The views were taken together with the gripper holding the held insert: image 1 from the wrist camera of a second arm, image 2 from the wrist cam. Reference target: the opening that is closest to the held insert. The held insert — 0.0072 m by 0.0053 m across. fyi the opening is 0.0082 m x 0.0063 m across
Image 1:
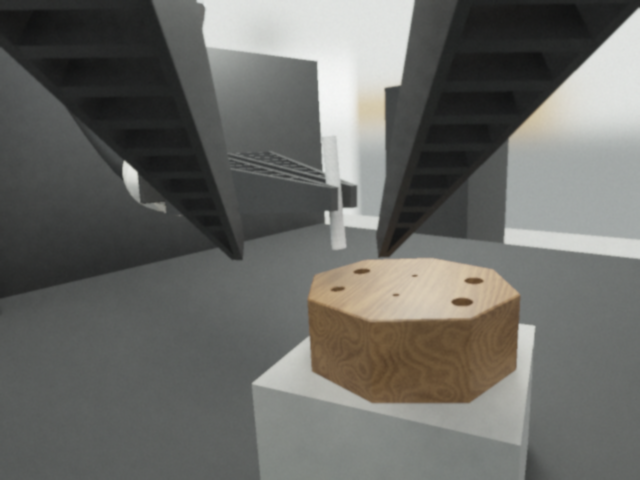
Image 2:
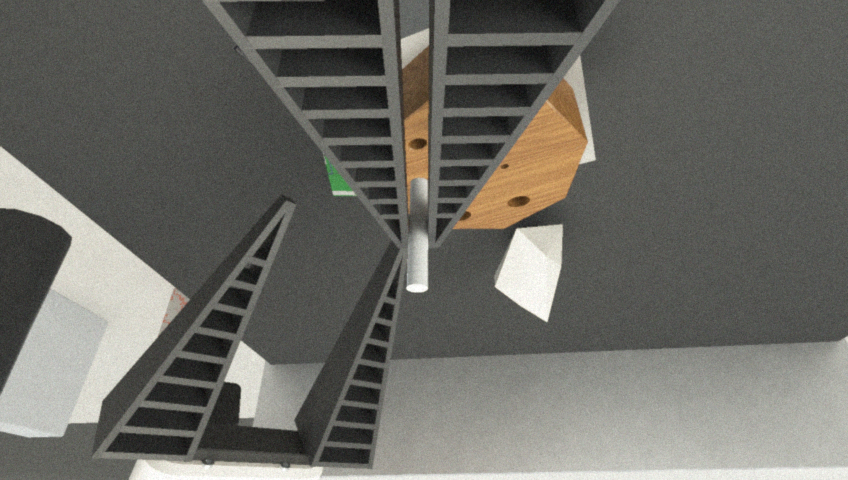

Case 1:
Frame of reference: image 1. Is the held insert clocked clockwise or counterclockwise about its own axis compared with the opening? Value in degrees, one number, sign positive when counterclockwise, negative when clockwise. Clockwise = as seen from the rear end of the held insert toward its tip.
-23

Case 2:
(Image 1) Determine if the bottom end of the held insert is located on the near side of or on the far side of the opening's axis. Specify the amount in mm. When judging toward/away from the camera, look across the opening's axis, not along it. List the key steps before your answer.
Image 1: tip at [339, 247], opening at [337, 288]
Image 2: tip at [419, 182], opening at [417, 144]
Let g be the gap along the axis, d the offset away from image 1's camera, and s the offset to the right in image 1
s ≈ 1.5 mm
In image 1 it looks 18.7 mm out along the axis: 0.95 g + 0.31 d = 18.7
In image 2 it looks 15.1 mm out along the axis: 0.71 g - 0.53 d + 0.47 s = 15.1
Solving: g = 19.9 mm, d = -0.6 mm
Final answer: 0.6 mm to the near side

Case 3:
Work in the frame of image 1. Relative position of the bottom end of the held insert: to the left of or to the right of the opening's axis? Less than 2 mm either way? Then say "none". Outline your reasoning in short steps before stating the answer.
Tip at [339, 247], opening at [337, 288]
Gap along the axis ≈ 19.9 mm
Pushed straight in, it lands at [340, 289]
Its miss has a component of 3.1 px right
Scale that way ≈ 2.13 px/mm
Offset = 3.1 / 2.13 = 1.5 mm
Final answer: none

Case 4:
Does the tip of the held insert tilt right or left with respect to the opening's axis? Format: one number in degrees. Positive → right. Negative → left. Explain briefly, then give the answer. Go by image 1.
Tip at [339, 247]
50 mm back along its center line: [329, 136]
If it were straight, that would be at [334, 135]
The difference has a component of 5.2 px left
At about 2.29 px/mm, that's 5.2 / 2.29 = 2.3 mm
Its rear end leans asin(2.3 / 50) = 3° that way, so its tip points right
Final answer: 3

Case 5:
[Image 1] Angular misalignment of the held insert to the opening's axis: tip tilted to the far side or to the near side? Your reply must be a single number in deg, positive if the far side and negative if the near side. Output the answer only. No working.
-2

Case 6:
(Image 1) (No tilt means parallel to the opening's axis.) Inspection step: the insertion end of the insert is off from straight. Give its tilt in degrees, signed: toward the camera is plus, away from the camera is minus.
2°
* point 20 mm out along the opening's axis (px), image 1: [335, 247]
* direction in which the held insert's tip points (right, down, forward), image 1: [0.10, 0.98, 0.20]
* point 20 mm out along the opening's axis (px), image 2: [417, 179]
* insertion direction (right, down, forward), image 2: [-0.01, -0.84, 0.55]
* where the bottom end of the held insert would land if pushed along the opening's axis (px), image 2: [419, 147]
